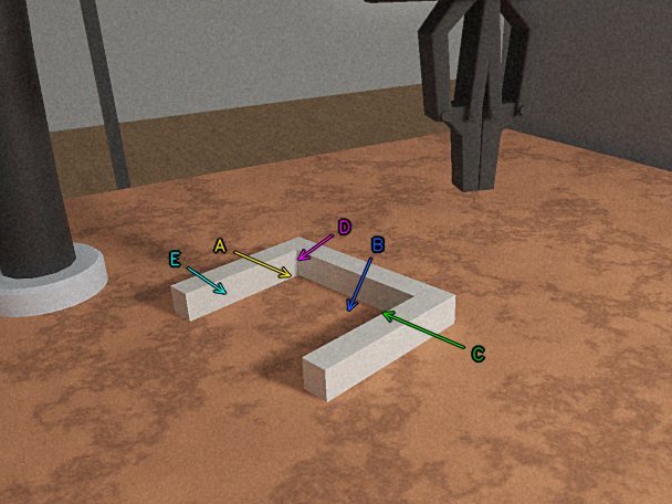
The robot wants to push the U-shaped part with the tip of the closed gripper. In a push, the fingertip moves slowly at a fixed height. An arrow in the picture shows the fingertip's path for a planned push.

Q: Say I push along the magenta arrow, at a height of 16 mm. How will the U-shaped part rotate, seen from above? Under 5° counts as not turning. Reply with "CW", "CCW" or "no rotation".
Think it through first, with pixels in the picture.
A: The push goes from [331, 235] to [299, 259].
In the picture, it goes mostly left.
The center of mass is at [327, 295]. Projected to the push's height, it's at [327, 288].
The push's line passes above the center of mass.
Pushing left, above the center of mass, turns it counterclockwise.
Answer: CCW
